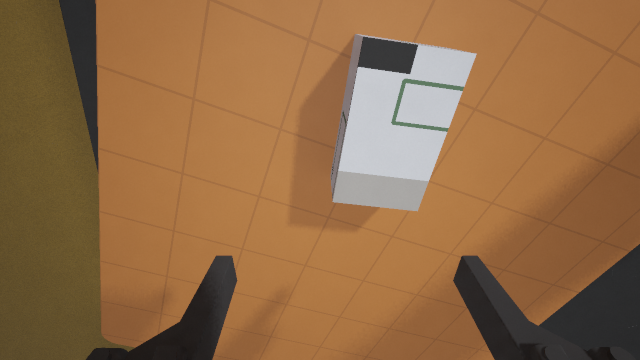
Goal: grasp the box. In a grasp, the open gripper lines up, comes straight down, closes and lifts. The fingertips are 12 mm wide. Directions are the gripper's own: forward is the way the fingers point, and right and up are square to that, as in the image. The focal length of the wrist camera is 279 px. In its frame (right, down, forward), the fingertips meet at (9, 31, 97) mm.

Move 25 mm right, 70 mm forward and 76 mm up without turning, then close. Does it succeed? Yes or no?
No

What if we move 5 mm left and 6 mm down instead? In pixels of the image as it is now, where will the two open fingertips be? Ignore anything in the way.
(224, 281) and (439, 281)

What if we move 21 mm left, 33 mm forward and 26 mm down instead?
(216, 254) and (373, 254)

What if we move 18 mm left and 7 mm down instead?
(188, 283) and (403, 283)

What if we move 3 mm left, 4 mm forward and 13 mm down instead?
(235, 286) and (437, 286)
